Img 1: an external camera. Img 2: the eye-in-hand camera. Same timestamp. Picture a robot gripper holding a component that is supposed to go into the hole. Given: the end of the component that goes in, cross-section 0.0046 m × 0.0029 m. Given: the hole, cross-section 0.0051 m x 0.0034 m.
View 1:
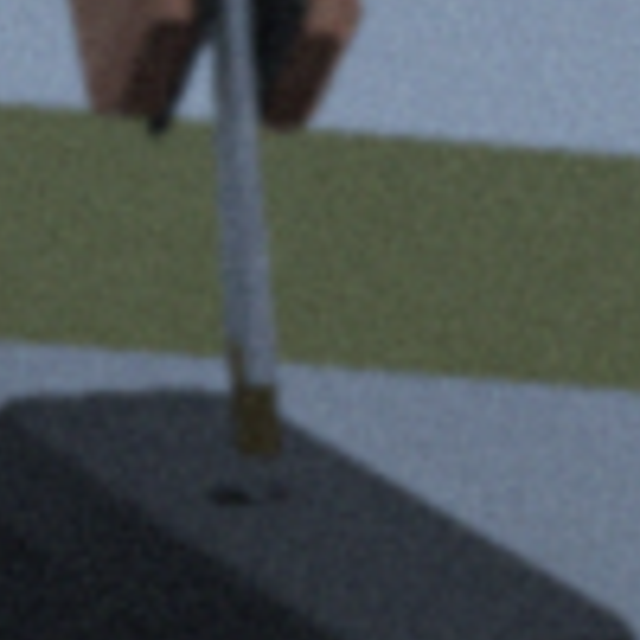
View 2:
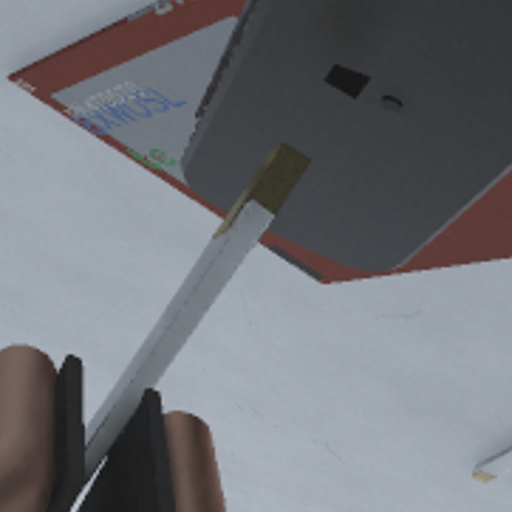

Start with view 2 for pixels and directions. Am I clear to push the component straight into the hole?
Not yet. Tilt the component's back end 10° to the right, pivoting on its tip. Turn it 9° anticlockwise, as seen from its back end. Move the component 2.1 mm to the right and 6.0 mm nearer to the camera. Then push it straight in.
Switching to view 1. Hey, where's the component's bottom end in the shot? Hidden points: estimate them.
(257, 450)
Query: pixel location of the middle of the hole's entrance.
(232, 498)
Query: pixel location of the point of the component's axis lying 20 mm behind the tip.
(241, 221)
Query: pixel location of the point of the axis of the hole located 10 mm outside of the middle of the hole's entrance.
(242, 384)
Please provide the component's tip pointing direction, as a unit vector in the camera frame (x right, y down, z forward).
[0.05, 0.95, 0.31]
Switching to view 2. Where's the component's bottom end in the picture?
(290, 156)
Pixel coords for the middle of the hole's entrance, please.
(346, 80)
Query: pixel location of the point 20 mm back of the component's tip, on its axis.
(170, 333)
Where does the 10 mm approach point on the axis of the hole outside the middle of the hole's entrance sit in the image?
(307, 176)
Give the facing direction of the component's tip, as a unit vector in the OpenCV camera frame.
[0.56, -0.77, 0.32]
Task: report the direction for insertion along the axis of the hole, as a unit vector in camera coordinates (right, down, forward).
[0.41, -0.85, 0.33]
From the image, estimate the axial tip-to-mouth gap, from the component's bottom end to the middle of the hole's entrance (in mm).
6.1
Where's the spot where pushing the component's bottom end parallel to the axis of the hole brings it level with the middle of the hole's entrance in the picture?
(313, 99)
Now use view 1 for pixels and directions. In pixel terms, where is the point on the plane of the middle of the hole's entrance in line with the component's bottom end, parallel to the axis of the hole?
(250, 520)
